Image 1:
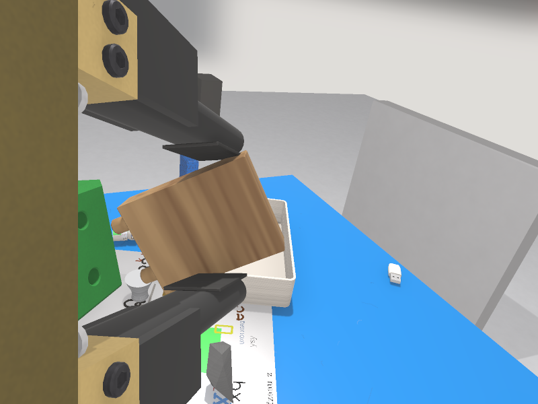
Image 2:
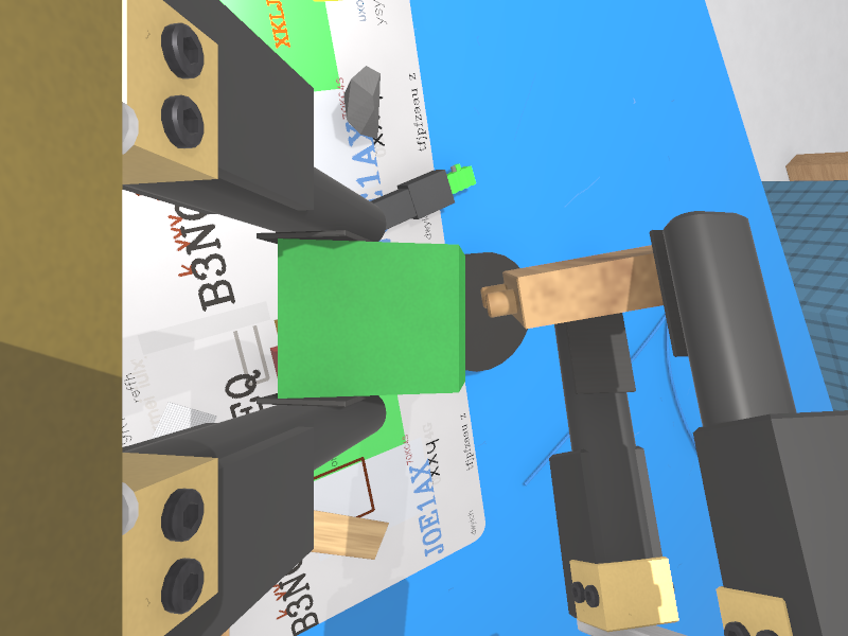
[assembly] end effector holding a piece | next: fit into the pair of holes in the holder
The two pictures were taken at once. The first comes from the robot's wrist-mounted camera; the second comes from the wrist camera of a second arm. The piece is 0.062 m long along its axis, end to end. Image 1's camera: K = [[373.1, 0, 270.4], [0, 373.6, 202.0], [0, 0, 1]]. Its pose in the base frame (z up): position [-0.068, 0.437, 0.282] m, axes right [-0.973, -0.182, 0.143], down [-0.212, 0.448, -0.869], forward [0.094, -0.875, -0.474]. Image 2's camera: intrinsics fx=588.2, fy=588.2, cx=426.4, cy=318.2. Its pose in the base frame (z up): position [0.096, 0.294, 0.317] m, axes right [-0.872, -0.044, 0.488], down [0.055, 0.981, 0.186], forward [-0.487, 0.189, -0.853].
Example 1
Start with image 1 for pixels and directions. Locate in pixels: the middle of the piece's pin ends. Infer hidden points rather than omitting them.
(129, 252)
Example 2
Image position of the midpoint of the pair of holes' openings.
(88, 249)
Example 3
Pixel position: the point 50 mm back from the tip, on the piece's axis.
(238, 210)
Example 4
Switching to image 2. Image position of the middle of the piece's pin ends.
(484, 301)
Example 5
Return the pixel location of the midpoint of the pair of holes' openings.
(439, 323)
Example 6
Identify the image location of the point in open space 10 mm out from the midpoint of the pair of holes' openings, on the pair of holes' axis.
(474, 323)
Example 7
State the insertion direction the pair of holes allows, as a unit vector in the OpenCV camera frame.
[-0.97, 0.00, -0.24]
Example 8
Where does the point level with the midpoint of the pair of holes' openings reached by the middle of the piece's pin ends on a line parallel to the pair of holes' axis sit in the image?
(435, 301)
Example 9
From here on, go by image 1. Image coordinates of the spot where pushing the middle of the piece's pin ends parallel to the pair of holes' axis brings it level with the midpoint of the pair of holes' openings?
(99, 252)
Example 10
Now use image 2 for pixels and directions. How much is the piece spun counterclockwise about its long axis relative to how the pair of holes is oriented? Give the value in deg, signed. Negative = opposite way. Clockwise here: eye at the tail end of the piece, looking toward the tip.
5
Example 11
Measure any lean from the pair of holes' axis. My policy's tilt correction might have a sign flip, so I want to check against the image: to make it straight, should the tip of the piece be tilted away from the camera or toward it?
The tip should be tilted toward the camera.
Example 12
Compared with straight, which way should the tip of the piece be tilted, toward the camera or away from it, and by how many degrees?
Toward the camera, 17°
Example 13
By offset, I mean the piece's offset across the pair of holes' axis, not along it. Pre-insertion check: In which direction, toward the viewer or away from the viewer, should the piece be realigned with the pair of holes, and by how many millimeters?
Toward the viewer, 4 mm
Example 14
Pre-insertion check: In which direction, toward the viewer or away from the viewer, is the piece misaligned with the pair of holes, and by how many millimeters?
Away from the viewer, 4 mm
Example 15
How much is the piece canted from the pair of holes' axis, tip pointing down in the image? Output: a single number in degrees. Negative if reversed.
10
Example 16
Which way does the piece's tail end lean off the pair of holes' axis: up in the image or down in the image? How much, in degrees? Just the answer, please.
Up, 10°
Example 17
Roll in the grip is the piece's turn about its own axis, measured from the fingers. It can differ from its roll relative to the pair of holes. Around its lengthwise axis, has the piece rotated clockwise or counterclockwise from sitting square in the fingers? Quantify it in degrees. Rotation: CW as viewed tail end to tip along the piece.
Counterclockwise, 22°
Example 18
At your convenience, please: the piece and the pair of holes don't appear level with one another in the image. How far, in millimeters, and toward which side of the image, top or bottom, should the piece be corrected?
Toward the bottom, 6 mm
